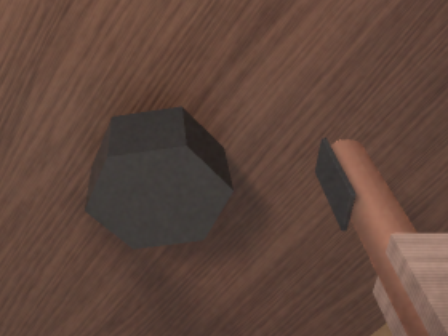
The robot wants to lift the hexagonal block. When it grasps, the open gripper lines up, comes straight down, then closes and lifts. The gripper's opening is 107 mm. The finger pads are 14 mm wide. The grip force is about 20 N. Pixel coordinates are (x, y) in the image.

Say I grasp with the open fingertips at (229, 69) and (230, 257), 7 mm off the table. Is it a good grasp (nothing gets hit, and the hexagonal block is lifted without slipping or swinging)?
No
